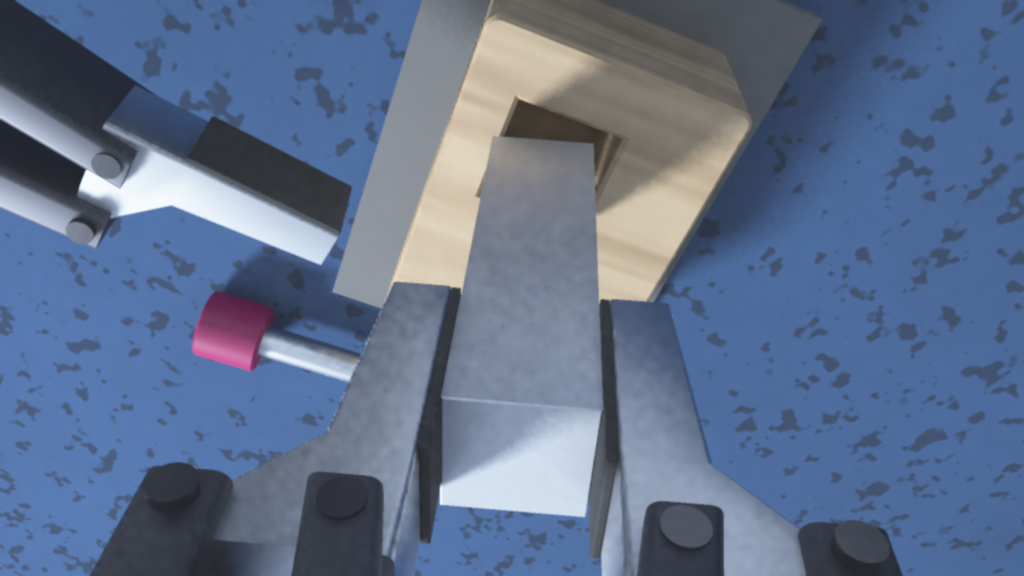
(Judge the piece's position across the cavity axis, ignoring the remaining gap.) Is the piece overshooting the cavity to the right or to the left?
left

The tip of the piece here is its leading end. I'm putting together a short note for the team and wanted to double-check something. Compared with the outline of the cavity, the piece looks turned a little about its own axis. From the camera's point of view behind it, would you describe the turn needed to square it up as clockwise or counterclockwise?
Clockwise

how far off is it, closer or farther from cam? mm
farther, 2 mm
